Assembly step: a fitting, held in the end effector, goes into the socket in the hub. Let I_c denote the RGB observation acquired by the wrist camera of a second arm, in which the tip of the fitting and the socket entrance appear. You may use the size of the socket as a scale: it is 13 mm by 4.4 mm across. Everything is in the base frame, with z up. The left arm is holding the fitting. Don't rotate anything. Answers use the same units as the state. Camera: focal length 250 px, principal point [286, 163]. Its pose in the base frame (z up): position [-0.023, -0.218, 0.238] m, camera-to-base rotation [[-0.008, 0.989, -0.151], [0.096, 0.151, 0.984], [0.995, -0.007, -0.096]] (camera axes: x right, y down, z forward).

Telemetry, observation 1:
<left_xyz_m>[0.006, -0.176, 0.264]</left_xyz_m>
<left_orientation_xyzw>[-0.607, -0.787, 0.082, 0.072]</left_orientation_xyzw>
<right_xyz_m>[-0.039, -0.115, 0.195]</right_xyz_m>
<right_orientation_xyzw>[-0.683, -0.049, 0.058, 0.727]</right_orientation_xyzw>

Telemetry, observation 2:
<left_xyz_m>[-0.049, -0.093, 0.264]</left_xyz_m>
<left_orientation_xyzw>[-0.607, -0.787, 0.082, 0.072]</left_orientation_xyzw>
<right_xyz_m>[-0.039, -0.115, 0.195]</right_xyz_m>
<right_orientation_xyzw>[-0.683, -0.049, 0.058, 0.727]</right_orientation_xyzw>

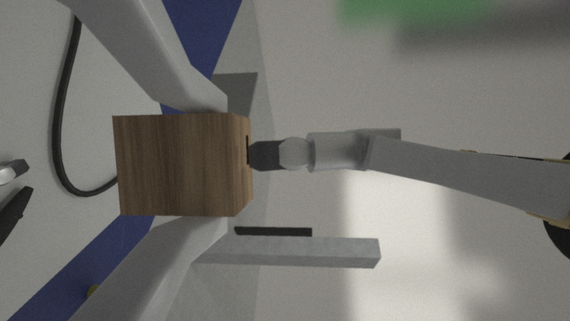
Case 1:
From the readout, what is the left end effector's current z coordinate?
0.264
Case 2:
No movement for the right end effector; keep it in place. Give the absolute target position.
[-0.039, -0.115, 0.195]
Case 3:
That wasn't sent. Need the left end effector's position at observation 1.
[0.006, -0.176, 0.264]
